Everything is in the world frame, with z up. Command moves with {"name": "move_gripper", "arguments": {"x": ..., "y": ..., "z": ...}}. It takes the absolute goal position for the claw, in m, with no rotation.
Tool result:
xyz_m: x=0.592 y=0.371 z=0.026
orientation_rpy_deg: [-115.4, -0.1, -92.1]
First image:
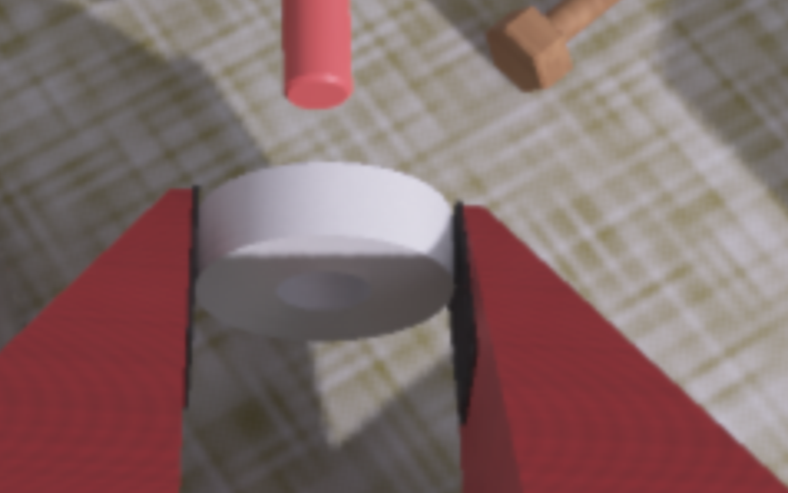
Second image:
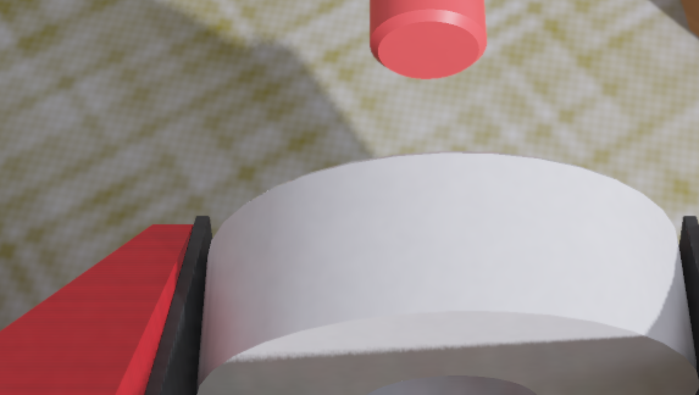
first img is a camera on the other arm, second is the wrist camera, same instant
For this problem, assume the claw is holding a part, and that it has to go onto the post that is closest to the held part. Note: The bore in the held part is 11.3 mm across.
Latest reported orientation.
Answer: [-115.4, -0.1, -92.1]
